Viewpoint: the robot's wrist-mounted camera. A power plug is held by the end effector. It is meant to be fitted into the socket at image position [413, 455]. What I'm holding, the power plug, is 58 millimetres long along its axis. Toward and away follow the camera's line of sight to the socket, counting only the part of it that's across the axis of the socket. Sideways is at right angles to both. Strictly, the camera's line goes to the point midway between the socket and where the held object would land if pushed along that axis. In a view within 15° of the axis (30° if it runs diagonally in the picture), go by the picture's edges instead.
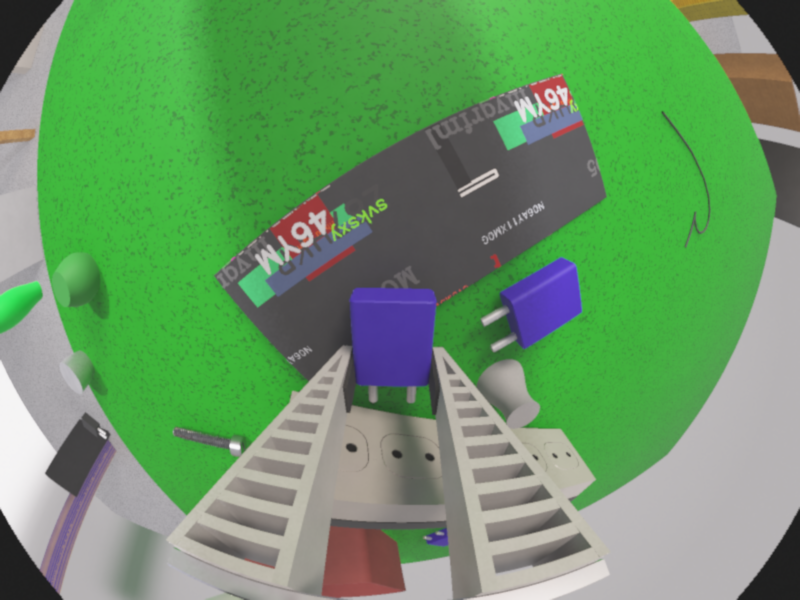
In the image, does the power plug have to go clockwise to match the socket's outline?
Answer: No.
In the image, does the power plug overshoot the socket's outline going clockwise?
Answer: Yes.
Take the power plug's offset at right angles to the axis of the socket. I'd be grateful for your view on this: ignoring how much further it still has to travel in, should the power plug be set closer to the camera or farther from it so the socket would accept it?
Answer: closer
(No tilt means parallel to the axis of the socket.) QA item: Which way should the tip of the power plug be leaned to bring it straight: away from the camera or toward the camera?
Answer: The tip should be leaned 12° toward the camera.
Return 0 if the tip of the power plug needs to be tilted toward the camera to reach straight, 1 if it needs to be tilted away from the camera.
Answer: 0
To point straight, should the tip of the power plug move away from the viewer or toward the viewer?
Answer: toward
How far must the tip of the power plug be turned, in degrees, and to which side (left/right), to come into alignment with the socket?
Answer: 18 degrees, left
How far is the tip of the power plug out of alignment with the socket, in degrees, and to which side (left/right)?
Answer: 18 degrees, right
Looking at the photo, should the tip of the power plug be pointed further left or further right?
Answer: It should be pointed further left.
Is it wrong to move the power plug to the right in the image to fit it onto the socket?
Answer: No
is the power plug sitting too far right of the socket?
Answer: no
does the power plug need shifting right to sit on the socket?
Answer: yes
